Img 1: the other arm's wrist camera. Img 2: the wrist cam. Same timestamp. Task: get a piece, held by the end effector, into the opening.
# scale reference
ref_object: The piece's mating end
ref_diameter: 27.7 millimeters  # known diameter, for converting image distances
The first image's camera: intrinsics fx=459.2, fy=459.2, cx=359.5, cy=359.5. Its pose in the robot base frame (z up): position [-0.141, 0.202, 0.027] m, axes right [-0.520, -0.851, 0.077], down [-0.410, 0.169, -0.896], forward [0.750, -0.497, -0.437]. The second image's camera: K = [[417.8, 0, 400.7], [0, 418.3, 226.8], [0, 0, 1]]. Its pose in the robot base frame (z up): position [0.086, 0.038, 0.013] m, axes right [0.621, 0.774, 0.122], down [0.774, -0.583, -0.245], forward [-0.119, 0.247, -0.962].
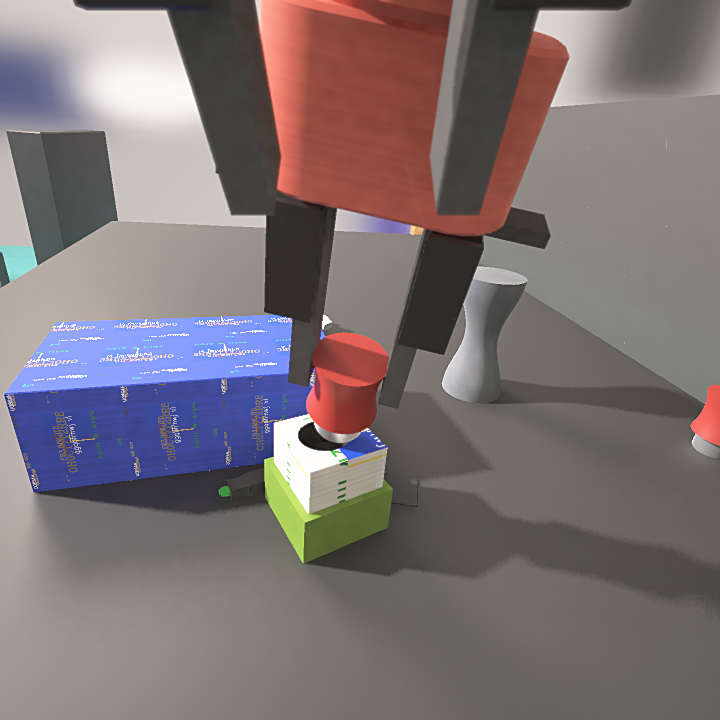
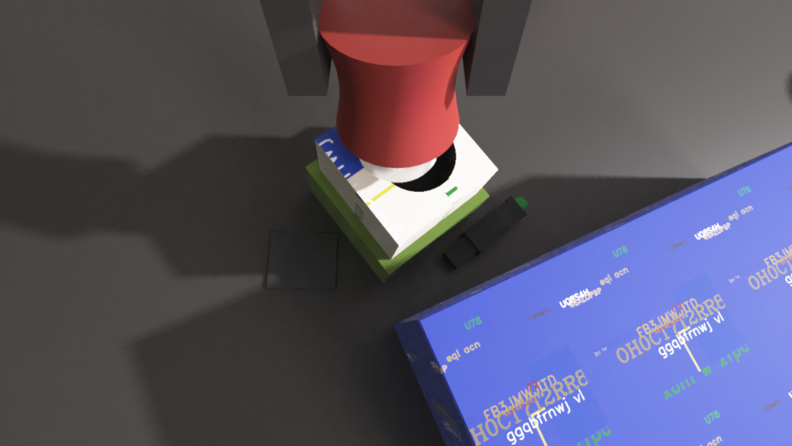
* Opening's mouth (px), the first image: [323, 435]
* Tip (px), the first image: [338, 424]
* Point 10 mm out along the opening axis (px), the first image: [324, 420]
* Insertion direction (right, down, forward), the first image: [-0.08, 0.90, 0.44]
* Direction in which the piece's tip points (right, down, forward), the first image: [-0.16, 0.73, 0.67]
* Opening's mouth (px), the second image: [416, 153]
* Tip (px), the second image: [397, 151]
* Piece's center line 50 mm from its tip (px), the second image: [396, 18]
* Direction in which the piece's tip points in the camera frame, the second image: [0.00, 0.50, 0.87]
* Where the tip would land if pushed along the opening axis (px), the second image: [395, 159]
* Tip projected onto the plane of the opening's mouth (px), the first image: [337, 434]
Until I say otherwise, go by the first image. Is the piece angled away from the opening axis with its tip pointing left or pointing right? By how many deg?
Left, 4.3 deg
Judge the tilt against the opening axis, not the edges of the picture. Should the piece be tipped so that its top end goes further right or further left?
left
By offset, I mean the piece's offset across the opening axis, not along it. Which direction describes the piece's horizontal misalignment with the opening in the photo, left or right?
Right
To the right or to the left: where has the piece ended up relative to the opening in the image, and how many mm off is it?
To the right, 8 mm
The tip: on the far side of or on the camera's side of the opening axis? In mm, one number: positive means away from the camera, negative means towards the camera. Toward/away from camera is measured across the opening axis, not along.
2
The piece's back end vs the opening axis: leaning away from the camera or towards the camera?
Towards
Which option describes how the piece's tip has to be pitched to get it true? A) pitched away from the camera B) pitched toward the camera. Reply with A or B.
B
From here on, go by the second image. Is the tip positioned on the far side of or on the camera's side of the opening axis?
Camera's side
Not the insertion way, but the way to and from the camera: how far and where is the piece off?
5 mm too close to the camera
